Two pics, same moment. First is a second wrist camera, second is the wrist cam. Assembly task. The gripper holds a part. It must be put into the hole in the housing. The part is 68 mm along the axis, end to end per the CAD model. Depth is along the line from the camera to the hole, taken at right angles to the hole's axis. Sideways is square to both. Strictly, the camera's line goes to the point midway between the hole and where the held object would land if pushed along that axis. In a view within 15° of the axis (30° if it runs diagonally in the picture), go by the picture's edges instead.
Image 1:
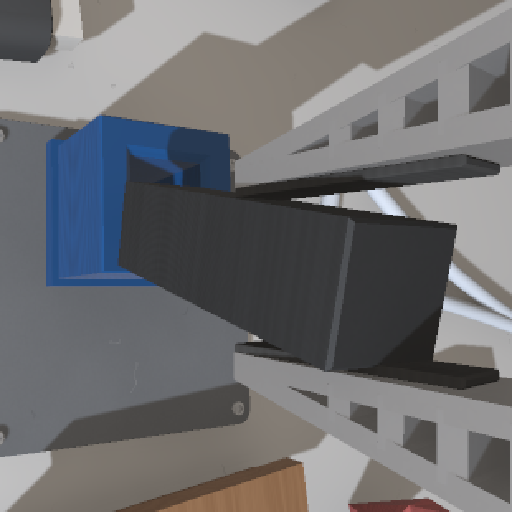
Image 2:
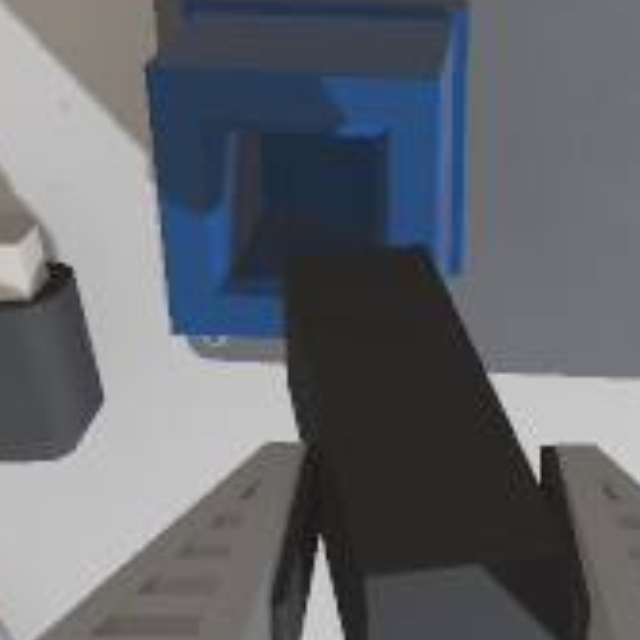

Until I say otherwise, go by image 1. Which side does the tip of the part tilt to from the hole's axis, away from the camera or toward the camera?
away

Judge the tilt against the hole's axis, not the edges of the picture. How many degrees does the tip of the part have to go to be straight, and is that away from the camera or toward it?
7.1°, toward the camera

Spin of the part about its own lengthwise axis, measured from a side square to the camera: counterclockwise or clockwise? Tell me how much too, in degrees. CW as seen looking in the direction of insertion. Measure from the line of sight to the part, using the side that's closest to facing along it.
counterclockwise, 12.3°

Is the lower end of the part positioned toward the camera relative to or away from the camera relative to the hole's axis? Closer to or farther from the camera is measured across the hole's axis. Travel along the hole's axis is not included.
toward
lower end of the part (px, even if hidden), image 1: [158, 225]
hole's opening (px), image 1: [170, 198]
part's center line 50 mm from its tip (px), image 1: [301, 267]
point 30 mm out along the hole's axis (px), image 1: [242, 173]
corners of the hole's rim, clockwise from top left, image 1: [133, 153], [204, 161], [206, 240], [134, 237]
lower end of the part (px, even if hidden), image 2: [354, 312]
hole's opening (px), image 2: [297, 214]
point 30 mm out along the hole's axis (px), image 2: [257, 303]
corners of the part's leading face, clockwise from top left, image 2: [283, 255], [420, 246], [420, 365], [290, 377]
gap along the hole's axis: 10.4 mm
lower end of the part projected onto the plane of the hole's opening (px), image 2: [363, 282]
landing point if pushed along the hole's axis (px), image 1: [137, 230]
